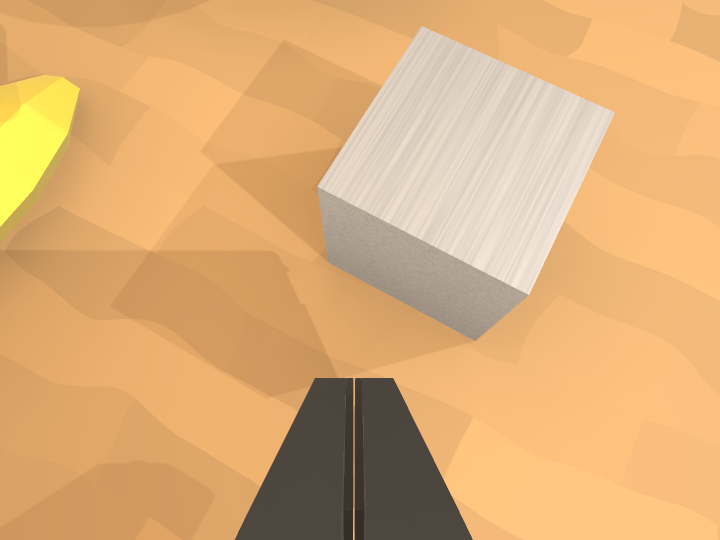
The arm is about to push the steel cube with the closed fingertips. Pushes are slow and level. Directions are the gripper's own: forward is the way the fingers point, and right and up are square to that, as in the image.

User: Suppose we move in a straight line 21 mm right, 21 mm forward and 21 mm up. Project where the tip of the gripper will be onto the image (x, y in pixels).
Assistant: [468, 241]

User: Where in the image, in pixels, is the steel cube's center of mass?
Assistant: [450, 198]

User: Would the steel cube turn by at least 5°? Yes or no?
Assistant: Yes
